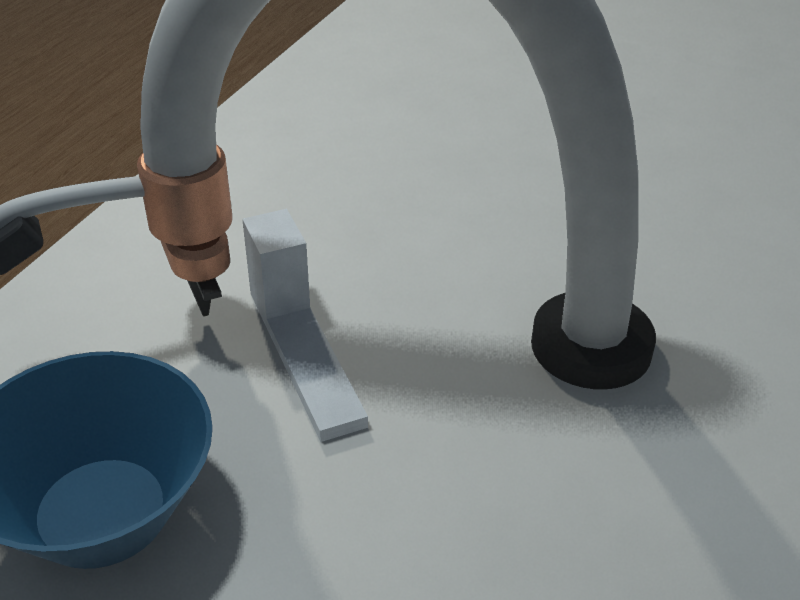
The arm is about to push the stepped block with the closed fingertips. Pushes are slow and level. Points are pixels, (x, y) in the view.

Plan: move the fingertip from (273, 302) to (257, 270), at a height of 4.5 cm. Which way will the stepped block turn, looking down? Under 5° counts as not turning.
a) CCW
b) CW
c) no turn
b
